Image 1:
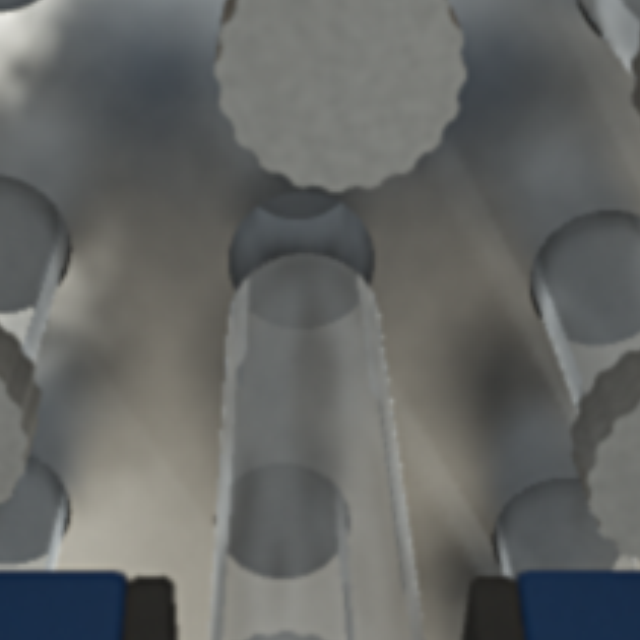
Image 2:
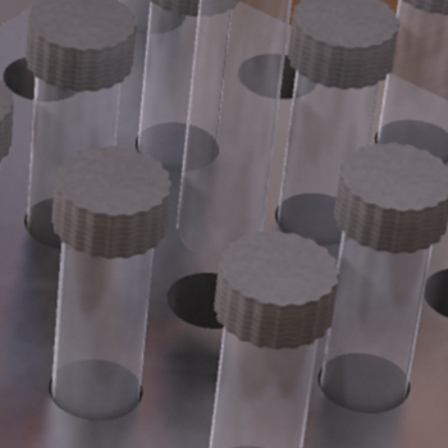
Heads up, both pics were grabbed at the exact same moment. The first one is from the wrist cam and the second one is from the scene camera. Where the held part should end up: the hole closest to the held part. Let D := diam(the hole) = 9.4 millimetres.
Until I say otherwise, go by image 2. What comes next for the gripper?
It's lined up and straight, so push it straight in.
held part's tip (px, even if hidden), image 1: (303, 316)
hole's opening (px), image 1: (301, 262)
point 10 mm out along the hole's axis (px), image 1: (304, 326)
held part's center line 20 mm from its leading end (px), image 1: (310, 484)
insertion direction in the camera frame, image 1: [0.00, -0.46, 0.89]
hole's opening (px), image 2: (211, 300)
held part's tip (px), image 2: (218, 236)
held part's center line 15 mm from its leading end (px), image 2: (232, 116)
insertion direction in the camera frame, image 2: [-0.08, 0.78, 0.62]
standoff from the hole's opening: 9 mm
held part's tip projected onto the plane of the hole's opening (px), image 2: (211, 300)
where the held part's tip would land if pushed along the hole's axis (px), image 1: (301, 262)
